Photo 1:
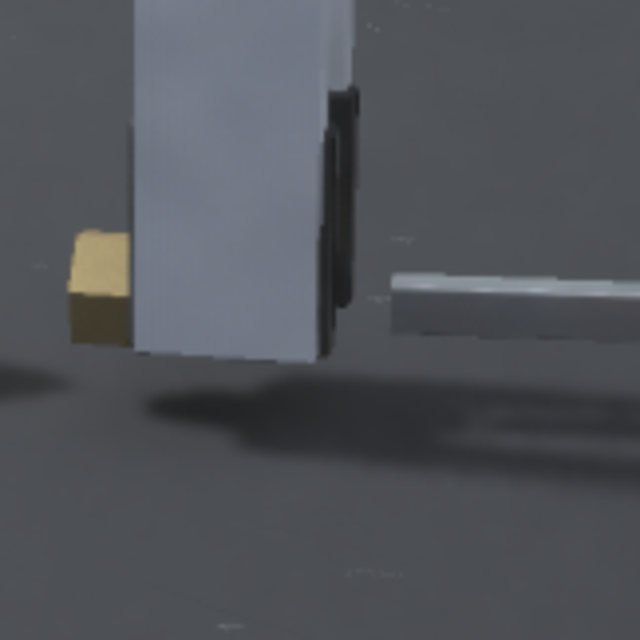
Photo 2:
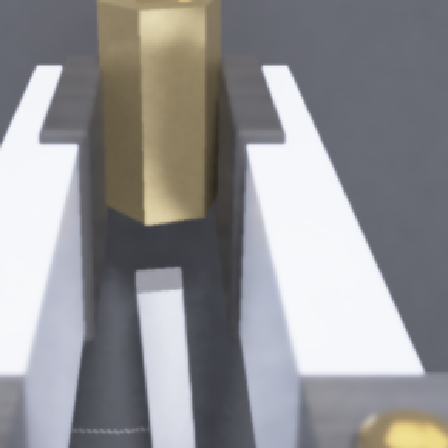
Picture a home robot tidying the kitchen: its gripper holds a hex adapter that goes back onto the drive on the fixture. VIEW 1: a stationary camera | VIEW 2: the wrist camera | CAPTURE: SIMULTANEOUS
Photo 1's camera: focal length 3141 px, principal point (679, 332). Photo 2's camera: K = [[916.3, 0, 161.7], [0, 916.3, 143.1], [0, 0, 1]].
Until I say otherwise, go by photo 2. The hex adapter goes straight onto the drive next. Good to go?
Not yet. Swing the hex adapter's back end 4 degrees left, pivoting on its leading end. Turn it 11 degrees clockwise, as seen from its back end. Move the hex adapter 1.6 mm left and 0.7 mm toward the camera. Then slide it straight on.
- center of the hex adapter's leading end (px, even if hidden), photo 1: (299, 302)
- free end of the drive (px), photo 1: (391, 303)
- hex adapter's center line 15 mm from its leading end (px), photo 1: (181, 293)
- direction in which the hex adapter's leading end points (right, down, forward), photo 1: [1.00, 0.07, 0.02]
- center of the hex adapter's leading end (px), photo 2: (163, 200)
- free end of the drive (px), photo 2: (159, 280)
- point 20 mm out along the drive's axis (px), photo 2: (146, 146)
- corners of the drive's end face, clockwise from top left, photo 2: (136, 270), (180, 267), (182, 289), (136, 293)
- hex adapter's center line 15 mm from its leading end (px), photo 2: (161, 95)
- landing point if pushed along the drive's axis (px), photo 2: (170, 276)
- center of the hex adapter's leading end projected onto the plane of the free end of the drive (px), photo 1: (391, 305)

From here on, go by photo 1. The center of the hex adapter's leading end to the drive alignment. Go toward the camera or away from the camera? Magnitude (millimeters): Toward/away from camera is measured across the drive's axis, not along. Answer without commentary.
toward, 1.7 mm

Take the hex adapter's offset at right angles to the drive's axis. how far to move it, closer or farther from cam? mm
closer, 1.7 mm
